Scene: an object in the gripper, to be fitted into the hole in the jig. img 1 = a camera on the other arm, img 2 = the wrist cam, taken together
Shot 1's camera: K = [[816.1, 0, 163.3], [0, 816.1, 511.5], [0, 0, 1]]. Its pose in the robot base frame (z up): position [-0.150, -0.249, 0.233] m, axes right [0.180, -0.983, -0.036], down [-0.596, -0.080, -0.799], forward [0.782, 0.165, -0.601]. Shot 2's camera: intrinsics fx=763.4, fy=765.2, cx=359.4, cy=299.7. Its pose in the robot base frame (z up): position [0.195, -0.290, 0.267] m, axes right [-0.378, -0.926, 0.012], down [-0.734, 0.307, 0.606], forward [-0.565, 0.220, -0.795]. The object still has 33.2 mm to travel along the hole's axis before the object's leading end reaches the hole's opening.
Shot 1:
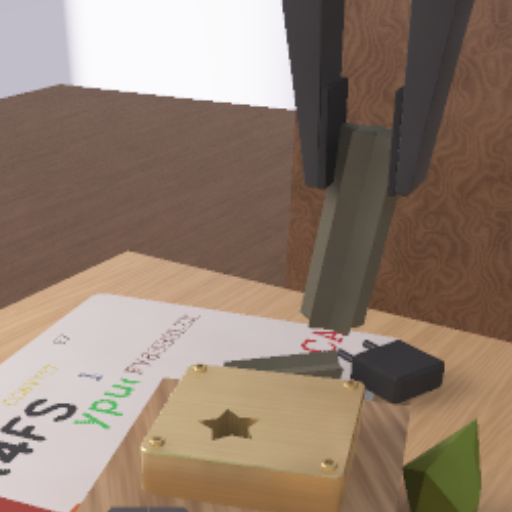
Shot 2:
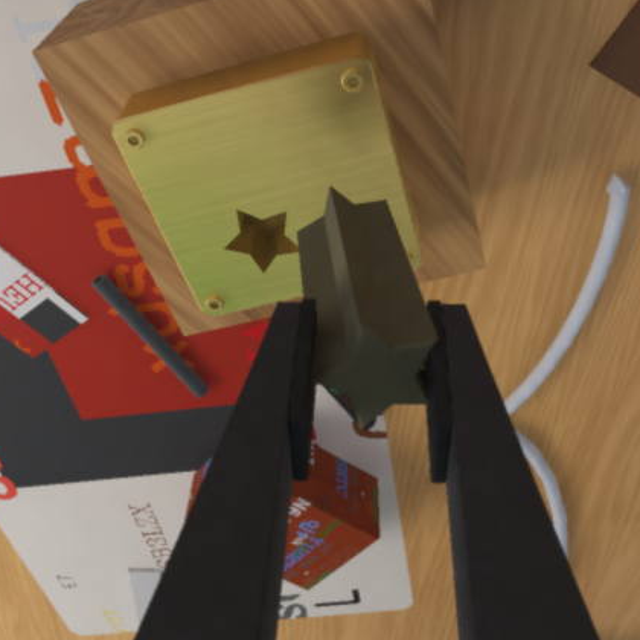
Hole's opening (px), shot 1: [229, 425]
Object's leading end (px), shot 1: [330, 324]
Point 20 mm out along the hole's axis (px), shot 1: [230, 374]
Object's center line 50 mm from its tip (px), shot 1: [369, 164]
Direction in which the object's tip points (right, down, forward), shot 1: [-0.12, 0.83, 0.55]
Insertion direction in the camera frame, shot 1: [0.04, 0.80, 0.60]
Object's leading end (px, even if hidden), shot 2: [346, 227]
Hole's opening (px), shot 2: [262, 239]
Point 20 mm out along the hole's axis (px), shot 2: [255, 280]
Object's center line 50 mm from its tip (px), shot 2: [374, 346]
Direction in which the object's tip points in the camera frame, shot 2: [-0.11, -0.49, 0.86]
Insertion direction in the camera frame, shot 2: [-0.01, -0.61, 0.80]
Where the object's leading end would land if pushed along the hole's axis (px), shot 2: [346, 160]
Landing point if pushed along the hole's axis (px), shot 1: [322, 411]
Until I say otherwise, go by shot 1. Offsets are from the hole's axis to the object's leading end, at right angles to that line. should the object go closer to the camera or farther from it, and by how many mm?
closer to the camera, 12.2 mm
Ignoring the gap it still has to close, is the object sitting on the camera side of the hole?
No
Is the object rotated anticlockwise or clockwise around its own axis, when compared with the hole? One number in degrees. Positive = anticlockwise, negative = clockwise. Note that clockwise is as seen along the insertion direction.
-15
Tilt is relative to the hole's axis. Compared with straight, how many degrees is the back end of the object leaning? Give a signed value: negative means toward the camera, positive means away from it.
+5°
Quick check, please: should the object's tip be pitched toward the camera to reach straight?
No
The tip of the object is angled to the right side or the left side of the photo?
It is angled to the left side.
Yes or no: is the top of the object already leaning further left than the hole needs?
no
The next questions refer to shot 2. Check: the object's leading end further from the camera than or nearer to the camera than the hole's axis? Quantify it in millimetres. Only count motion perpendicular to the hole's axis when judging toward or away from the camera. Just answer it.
Nearer, 27.3 mm
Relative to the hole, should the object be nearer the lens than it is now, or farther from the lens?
Farther
